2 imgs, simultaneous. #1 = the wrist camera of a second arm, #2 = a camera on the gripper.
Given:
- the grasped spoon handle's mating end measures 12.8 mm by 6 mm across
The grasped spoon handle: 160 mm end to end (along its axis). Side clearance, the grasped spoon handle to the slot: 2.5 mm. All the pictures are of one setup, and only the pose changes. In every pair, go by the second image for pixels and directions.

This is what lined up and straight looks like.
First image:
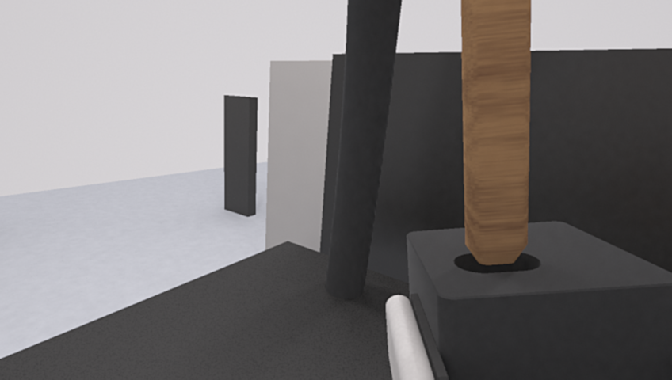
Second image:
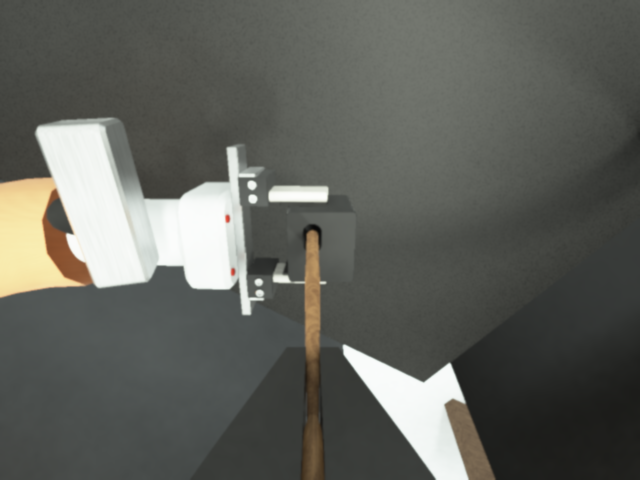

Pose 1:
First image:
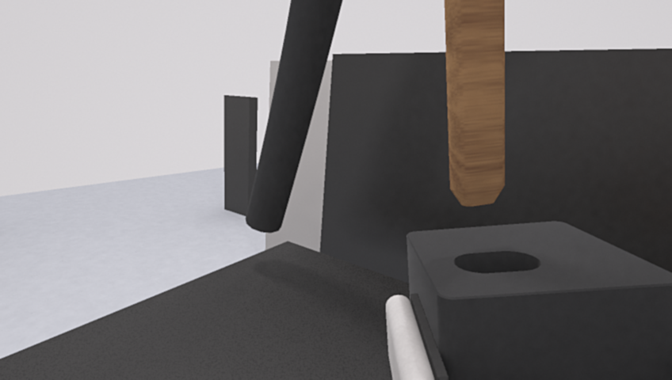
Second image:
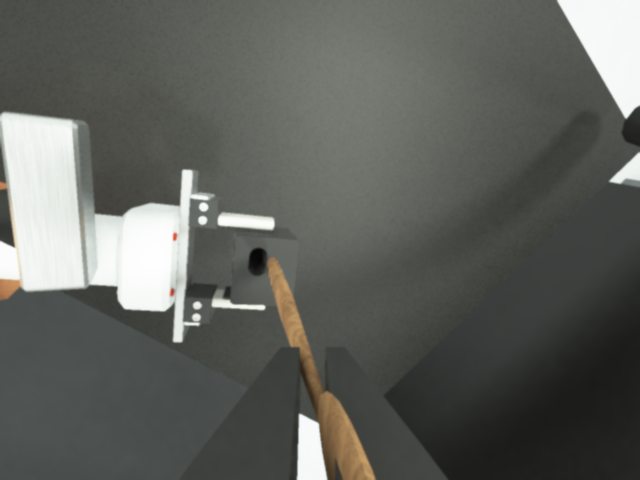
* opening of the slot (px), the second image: (257, 261)
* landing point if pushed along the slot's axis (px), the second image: (270, 261)
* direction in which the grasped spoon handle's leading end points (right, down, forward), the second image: [-0.22, -0.20, 0.96]

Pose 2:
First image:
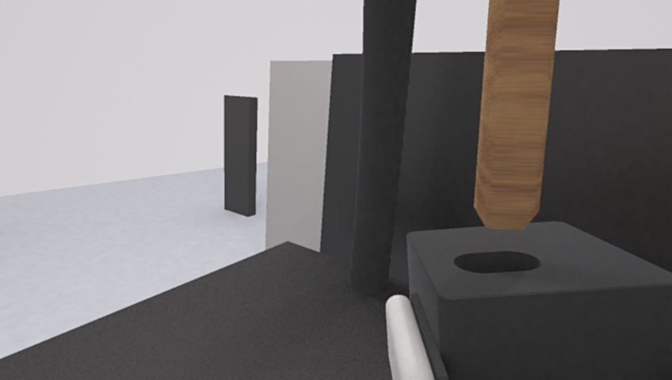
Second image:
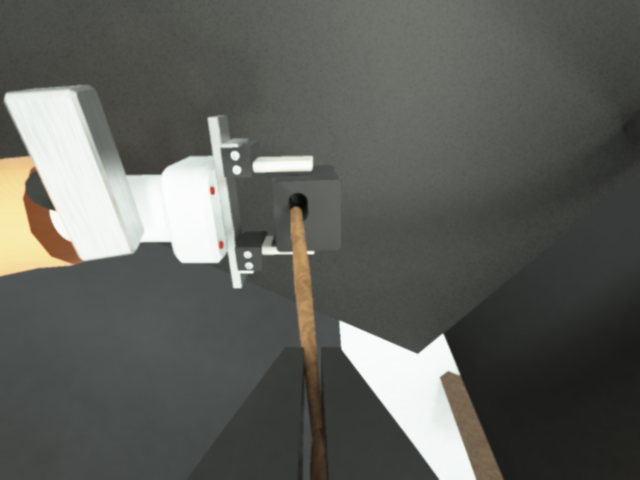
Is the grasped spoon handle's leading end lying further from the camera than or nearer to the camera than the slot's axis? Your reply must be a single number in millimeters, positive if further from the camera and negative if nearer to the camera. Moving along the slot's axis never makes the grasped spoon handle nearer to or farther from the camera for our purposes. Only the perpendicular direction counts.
+1.3
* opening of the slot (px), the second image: (298, 207)
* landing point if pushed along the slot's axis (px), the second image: (296, 209)
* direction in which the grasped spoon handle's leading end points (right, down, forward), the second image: [-0.09, -0.49, 0.86]

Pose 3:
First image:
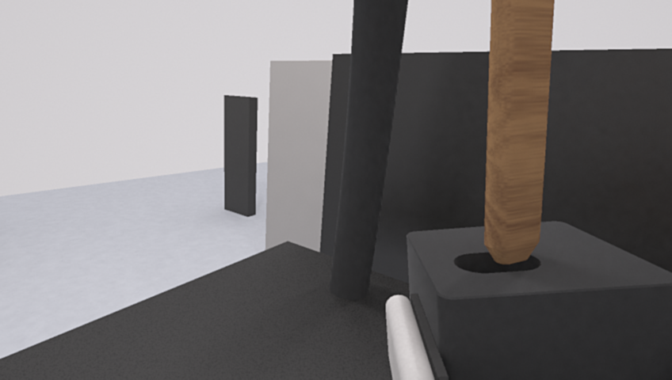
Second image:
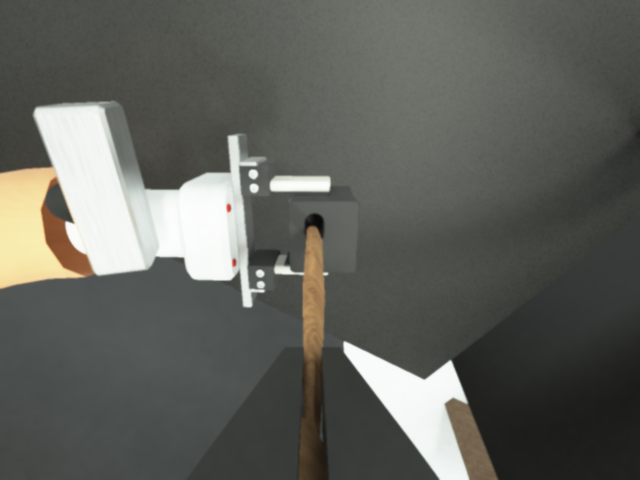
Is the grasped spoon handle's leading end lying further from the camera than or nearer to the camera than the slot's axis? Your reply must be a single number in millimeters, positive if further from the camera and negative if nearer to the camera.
+3.3
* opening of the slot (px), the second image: (314, 228)
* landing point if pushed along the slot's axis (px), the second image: (314, 233)
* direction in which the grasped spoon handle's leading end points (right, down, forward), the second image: [0.01, -0.39, 0.92]

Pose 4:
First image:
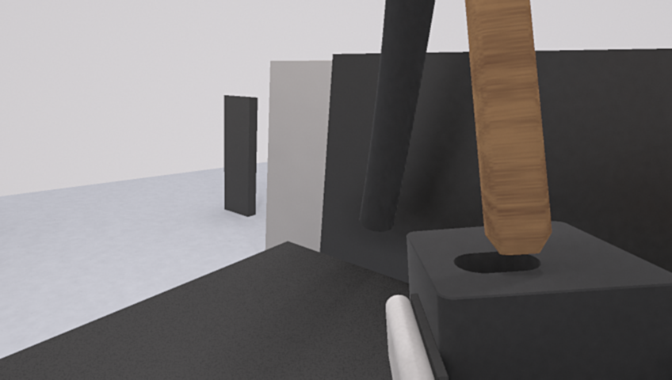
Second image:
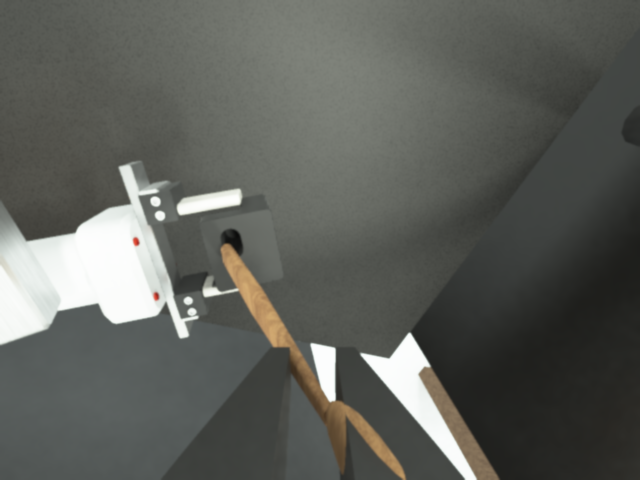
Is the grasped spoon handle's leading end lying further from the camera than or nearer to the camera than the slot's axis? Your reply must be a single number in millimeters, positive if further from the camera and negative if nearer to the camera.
+4.2
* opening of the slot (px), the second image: (232, 243)
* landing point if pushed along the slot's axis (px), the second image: (226, 250)
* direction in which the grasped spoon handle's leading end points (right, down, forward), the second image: [-0.43, -0.28, 0.86]

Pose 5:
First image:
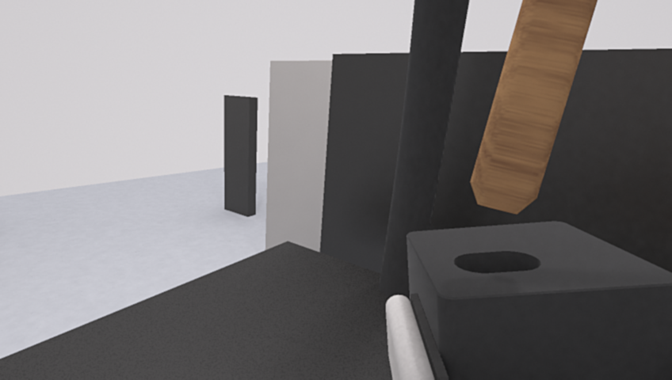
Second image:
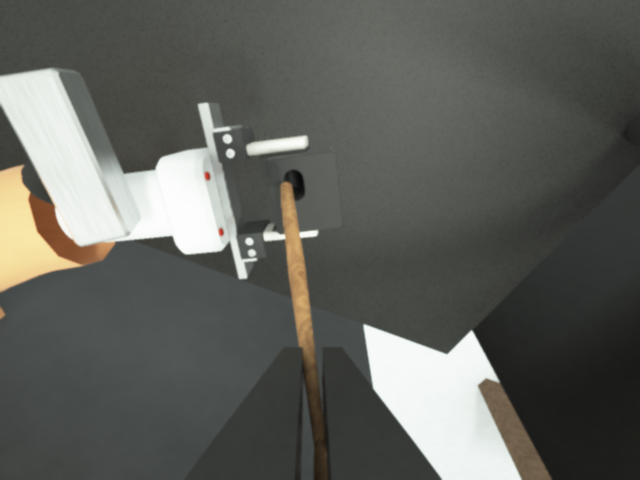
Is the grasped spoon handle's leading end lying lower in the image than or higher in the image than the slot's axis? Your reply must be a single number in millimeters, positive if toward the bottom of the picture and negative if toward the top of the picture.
-0.8
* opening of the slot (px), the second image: (294, 185)
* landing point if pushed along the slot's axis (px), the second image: (287, 184)
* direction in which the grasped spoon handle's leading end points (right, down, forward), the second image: [-0.13, -0.62, 0.77]
